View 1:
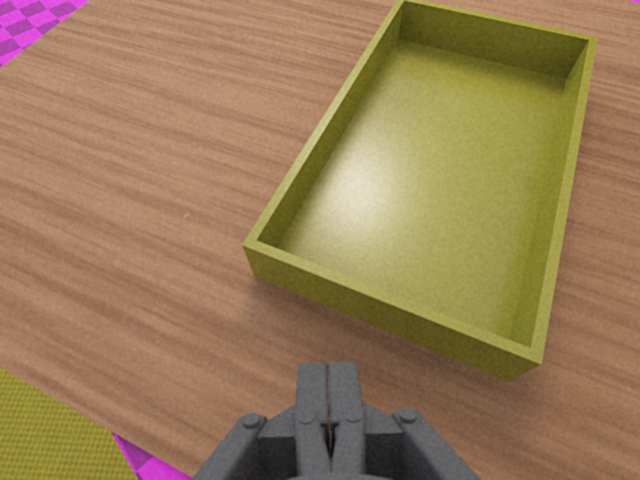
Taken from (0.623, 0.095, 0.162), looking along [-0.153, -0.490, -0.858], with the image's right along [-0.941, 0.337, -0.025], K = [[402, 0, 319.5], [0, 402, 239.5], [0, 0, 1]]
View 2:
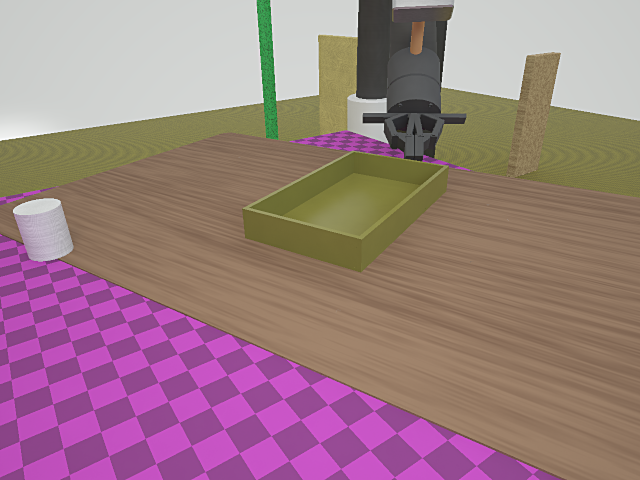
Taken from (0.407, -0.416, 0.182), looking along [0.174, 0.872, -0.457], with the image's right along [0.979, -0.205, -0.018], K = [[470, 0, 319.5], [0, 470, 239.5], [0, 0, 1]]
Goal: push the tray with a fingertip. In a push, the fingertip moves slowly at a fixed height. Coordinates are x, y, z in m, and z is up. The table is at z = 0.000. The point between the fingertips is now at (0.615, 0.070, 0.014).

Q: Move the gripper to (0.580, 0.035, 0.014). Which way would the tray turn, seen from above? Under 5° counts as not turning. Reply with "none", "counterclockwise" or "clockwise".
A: none
